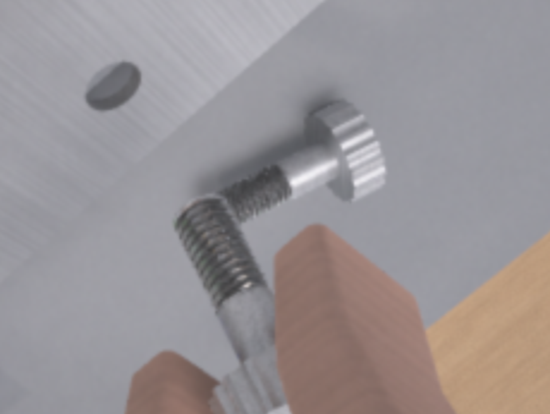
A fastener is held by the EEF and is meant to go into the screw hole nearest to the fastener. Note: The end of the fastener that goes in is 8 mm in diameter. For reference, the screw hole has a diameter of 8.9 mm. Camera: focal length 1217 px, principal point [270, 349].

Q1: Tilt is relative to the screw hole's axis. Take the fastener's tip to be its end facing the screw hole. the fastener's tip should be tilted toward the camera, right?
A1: no
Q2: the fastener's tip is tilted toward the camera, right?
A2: yes
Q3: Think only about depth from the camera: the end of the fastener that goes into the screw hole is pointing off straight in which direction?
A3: Toward the camera
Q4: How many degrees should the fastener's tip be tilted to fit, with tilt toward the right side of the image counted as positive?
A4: -7°
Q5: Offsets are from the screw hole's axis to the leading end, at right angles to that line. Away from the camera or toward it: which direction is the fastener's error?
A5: Toward the camera.
